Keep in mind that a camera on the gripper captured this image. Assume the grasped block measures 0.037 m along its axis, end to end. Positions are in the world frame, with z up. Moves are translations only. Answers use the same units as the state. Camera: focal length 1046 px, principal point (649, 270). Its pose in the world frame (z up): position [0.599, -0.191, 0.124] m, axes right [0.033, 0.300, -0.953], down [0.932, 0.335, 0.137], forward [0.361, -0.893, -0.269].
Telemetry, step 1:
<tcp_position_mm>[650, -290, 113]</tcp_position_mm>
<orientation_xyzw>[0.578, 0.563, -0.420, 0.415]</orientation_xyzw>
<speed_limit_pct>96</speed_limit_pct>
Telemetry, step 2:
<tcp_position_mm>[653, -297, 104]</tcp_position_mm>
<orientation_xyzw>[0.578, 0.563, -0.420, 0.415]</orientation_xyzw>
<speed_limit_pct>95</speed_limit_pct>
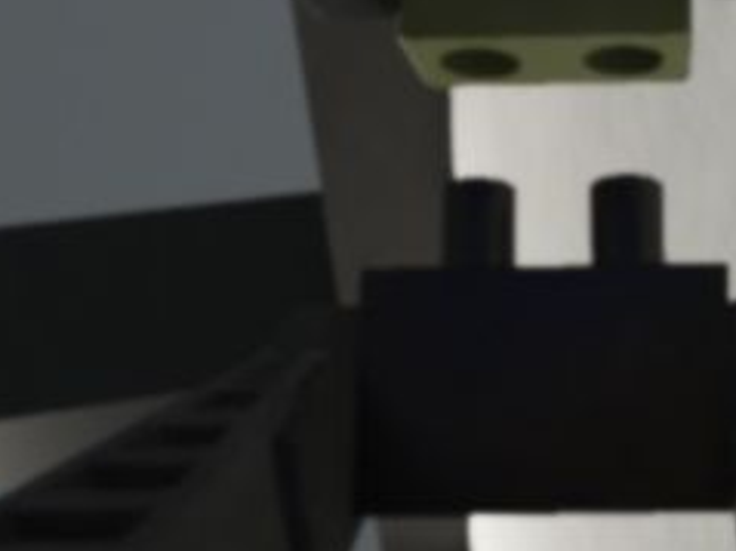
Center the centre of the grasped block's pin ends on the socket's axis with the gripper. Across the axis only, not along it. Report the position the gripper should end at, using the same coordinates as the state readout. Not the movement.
[653, -297, 104]
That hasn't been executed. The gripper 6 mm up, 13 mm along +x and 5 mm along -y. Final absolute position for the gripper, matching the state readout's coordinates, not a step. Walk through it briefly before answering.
Now at [653, -297, 104]
Move by [13, -5, 6]
x: 653 + 13 = 666
y: -297 - 5 = -302
z: 104 + 6 = 110
Answer: [666, -302, 110]
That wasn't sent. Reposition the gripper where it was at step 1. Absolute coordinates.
[650, -290, 113]
